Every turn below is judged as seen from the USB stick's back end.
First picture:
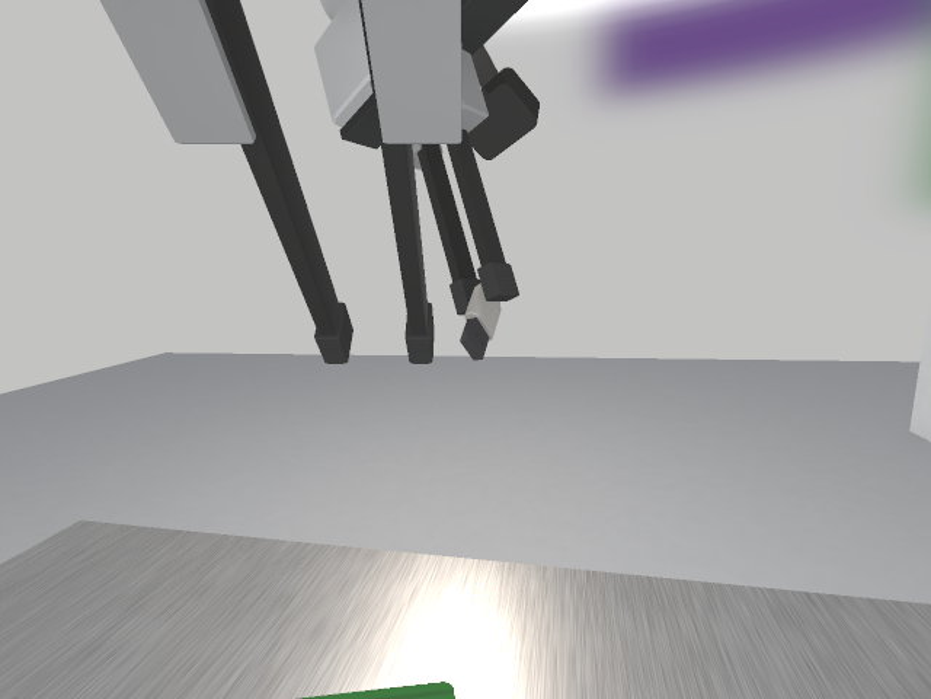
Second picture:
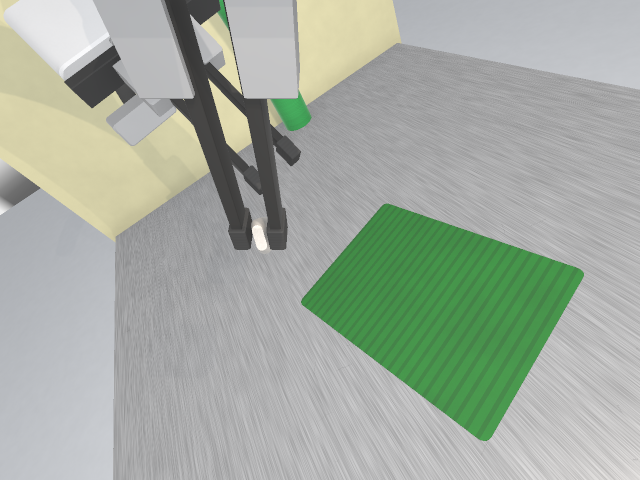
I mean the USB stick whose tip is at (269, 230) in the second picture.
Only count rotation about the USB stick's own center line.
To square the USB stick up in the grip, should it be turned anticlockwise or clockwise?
Clockwise

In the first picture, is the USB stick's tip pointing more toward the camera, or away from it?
Toward
